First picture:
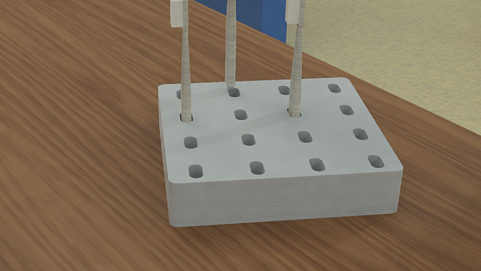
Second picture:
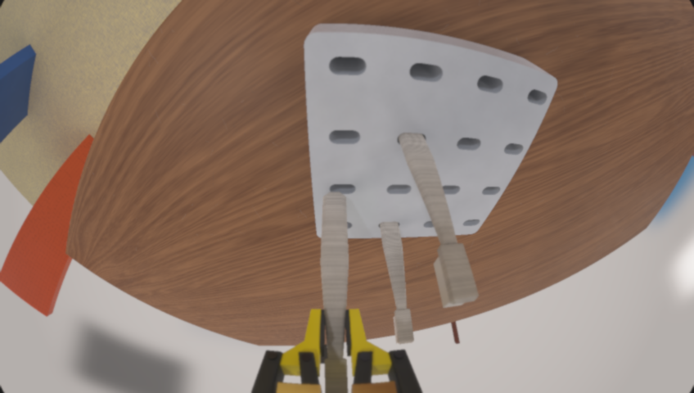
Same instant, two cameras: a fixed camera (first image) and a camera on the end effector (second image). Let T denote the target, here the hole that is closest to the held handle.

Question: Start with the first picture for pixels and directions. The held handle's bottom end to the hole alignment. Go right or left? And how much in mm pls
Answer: Right, 3.5 mm
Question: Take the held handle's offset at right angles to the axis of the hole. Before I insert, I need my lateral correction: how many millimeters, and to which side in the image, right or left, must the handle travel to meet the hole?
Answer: 3.5 mm, right
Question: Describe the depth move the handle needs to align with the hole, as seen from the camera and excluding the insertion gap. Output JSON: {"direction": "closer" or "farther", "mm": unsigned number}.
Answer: {"direction": "closer", "mm": 5.4}
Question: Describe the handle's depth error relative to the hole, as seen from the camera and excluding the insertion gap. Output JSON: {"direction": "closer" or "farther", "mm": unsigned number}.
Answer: {"direction": "farther", "mm": 5.4}
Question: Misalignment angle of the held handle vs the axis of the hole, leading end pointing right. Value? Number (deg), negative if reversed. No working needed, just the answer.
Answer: 0
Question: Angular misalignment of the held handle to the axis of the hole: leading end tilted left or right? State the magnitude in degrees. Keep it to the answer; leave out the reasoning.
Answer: 0 degrees
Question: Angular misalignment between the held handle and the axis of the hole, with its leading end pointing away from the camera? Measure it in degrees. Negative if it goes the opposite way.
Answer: 0
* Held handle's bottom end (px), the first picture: (229, 86)
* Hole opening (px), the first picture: (233, 92)
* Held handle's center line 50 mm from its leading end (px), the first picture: (230, 33)
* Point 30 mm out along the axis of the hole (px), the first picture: (234, 60)
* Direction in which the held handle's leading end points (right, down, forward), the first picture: [-0.02, 0.88, 0.48]
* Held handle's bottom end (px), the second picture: (334, 194)
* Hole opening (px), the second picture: (342, 189)
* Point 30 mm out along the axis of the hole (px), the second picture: (343, 221)
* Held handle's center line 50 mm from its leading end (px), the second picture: (334, 253)
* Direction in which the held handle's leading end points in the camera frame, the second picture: [-0.03, -0.73, 0.68]
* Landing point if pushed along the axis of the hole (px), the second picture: (334, 191)
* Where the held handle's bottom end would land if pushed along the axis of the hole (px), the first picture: (229, 89)
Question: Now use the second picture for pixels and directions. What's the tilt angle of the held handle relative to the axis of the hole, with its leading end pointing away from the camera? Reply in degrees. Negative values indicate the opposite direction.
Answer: 0
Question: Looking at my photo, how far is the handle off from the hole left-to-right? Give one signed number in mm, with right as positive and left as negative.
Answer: -5.9 mm
